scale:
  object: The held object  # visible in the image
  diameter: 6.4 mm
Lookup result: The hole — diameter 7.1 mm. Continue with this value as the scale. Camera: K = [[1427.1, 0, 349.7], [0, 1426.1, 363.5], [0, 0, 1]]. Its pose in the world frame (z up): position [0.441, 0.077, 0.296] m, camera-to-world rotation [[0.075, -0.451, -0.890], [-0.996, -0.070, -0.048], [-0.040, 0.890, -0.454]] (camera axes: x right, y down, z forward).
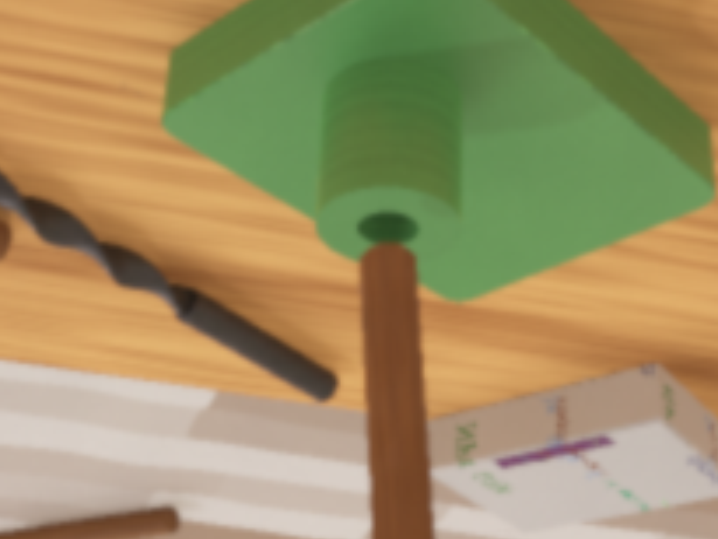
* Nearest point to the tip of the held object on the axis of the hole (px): [386, 272]

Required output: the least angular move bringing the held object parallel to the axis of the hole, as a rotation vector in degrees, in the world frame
[-5, 4, 0]
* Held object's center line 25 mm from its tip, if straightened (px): [379, 462]
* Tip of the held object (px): [387, 251]
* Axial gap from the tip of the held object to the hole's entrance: 6 mm

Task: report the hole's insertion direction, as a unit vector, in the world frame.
[0.00, 0.00, -1.00]
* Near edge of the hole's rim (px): [388, 211]

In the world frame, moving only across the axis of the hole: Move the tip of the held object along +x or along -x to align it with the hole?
-x
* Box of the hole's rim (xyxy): [357, 211, 419, 245]
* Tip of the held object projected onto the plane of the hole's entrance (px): [388, 207]
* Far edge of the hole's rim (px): [387, 245]
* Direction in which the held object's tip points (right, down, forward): [-0.04, -0.92, 0.38]
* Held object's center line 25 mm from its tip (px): [399, 469]

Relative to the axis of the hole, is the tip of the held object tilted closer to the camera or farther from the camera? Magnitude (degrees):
Closer, 5°

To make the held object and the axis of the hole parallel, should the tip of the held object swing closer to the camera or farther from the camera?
Farther

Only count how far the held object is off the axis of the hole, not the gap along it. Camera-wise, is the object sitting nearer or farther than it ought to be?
nearer

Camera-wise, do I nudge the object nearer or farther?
farther

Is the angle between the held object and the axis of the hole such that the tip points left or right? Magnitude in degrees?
Left, 5°
